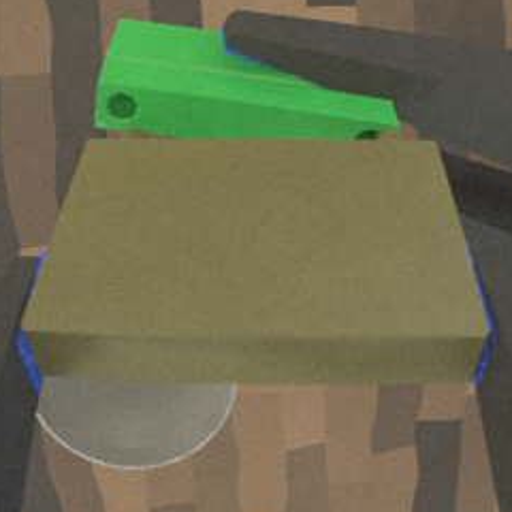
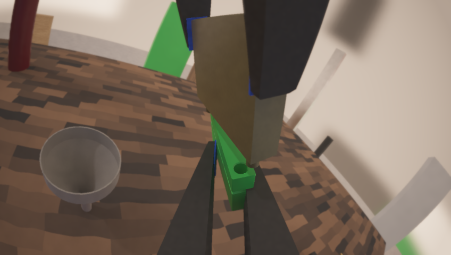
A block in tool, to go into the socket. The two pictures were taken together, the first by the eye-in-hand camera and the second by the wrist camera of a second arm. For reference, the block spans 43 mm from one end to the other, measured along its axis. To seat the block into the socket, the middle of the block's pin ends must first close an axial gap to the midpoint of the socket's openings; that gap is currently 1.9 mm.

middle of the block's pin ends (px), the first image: [262, 137]
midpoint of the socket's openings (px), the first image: [248, 125]
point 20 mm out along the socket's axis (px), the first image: [249, 210]
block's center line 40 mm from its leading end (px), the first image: [253, 341]
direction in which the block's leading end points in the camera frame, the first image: [0.04, -0.61, 0.79]
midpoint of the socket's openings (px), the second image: [227, 132]
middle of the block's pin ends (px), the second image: [227, 132]
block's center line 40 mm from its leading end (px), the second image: [224, 25]
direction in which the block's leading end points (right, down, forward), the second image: [0.03, 0.83, 0.55]
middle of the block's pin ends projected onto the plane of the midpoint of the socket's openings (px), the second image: [227, 136]
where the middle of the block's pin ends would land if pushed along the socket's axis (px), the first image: [261, 130]

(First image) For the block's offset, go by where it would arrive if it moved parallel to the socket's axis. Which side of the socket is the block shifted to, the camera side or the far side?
The far side, 1.1 mm.

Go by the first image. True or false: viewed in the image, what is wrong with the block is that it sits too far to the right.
True

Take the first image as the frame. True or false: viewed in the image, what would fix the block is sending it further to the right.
False

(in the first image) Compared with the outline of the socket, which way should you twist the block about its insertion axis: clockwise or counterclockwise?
Twist it clockwise.

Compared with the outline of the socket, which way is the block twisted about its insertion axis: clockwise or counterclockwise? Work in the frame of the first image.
It's twisted counterclockwise.

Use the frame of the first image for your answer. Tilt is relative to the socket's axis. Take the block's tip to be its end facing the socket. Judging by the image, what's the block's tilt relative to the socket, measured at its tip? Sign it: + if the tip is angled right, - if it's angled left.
3°

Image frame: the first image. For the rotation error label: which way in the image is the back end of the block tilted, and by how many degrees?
Left, 3°

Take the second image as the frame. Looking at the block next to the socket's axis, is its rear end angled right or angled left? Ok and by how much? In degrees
0°
